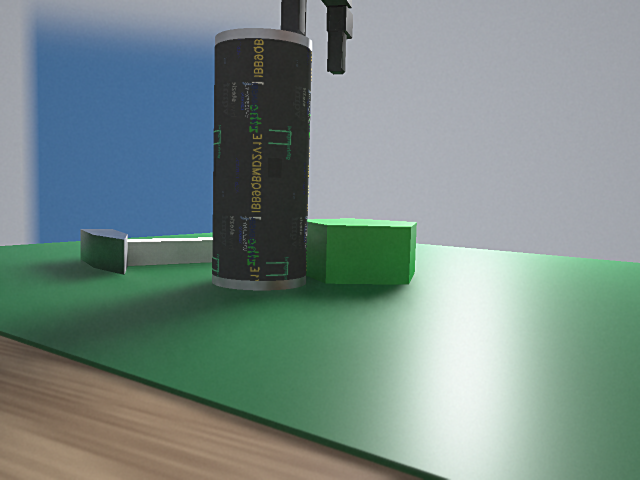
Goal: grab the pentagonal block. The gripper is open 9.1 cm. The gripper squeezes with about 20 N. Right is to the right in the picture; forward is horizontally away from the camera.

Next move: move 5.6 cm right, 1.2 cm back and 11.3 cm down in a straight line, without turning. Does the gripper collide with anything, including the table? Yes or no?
Yes
